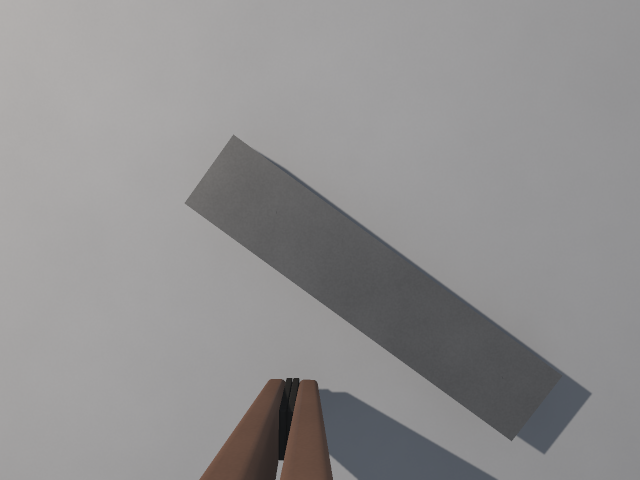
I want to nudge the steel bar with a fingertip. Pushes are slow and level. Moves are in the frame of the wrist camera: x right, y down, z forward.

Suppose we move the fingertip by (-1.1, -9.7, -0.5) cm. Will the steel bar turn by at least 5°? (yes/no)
yes

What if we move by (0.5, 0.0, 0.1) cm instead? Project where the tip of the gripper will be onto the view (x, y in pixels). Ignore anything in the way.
(308, 397)
